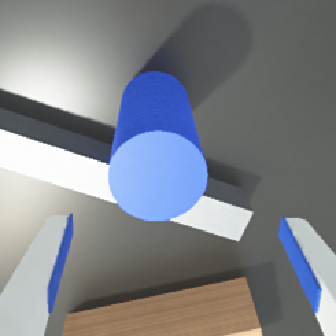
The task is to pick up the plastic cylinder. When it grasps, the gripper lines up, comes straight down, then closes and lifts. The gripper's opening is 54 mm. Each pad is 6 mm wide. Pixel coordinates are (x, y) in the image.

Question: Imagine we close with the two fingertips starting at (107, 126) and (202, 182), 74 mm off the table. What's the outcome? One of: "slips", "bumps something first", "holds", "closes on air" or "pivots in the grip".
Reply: holds
